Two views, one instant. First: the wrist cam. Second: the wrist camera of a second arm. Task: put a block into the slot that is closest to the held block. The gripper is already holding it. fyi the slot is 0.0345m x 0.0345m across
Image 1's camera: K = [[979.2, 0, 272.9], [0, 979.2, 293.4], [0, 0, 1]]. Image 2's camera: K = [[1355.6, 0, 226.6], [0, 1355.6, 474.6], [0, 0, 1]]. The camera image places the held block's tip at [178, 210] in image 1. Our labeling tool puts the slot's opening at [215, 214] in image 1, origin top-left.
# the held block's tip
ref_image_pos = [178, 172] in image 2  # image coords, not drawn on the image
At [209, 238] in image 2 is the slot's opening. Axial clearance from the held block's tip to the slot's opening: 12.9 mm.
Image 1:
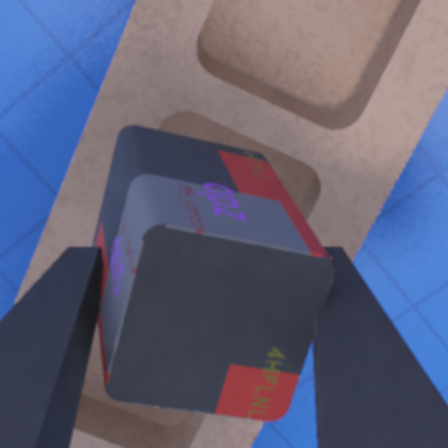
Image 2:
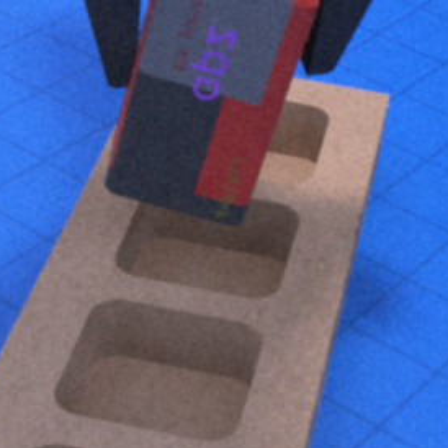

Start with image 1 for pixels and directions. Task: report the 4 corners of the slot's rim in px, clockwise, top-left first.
[169, 101], [331, 174], [257, 316], [104, 252]
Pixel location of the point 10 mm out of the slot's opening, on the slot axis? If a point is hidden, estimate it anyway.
[213, 232]
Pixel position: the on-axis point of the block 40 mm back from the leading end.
[211, 306]
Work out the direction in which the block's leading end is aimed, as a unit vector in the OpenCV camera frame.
[-0.21, -0.44, 0.88]
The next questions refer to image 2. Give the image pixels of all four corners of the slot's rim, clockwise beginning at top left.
[149, 178], [303, 207], [275, 303], [108, 271]
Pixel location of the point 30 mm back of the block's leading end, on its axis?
[217, 40]
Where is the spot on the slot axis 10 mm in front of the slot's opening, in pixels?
[212, 198]
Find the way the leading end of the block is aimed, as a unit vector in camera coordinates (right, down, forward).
[-0.27, 0.68, 0.68]
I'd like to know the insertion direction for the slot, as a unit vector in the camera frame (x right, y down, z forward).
[-0.08, 0.69, 0.72]
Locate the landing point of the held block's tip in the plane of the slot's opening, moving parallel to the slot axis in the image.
[175, 224]
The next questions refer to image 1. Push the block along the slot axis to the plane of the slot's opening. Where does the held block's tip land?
[183, 188]
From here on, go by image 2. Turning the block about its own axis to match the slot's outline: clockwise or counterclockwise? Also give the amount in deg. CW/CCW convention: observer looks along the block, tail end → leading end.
Clockwise, 9°
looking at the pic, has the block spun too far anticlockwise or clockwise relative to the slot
anticlockwise
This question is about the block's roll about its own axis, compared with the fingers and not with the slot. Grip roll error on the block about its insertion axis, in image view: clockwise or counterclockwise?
clockwise
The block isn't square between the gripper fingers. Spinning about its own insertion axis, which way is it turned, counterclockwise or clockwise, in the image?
clockwise
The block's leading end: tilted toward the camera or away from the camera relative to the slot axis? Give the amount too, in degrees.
Toward, 1°
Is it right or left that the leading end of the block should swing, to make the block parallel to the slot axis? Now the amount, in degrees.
Right, 11°
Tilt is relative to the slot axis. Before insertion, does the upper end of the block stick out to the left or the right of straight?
right
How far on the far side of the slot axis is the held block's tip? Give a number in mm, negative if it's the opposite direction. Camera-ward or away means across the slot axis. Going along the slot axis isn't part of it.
3.7
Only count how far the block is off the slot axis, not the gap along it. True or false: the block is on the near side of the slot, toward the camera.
False
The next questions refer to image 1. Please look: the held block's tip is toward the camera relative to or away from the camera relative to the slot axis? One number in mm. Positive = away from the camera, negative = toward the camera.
-4.2
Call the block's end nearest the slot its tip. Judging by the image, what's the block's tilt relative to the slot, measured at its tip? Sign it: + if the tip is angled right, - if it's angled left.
-12°
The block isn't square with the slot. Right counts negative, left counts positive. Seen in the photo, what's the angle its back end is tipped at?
-12°
